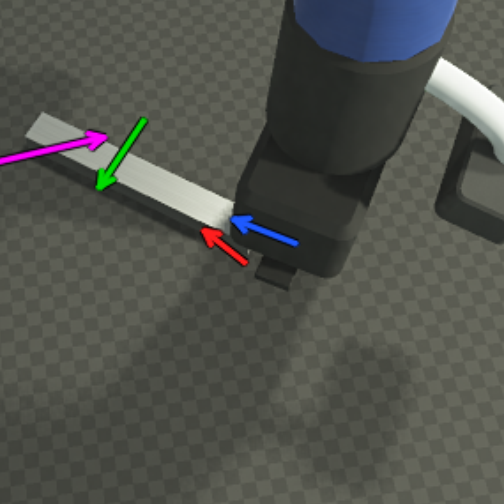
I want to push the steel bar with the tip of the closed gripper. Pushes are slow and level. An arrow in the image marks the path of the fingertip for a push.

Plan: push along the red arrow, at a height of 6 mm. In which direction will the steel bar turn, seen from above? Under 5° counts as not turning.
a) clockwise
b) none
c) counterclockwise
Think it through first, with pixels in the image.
The push goes from (245, 262) to (204, 230).
In the image, it goes mostly left.
The center of mass is at (142, 181).
The push's line passes through the center of mass.
Pushing left, through the center of mass, slides it with almost no turn.
Answer: b
